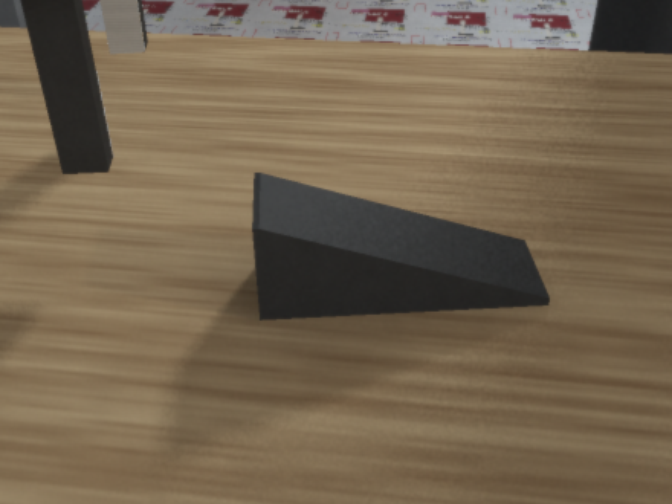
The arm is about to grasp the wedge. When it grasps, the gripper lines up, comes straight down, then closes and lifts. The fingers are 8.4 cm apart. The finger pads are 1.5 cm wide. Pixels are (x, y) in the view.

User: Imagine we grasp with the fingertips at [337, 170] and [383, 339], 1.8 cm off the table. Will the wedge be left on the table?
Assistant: No
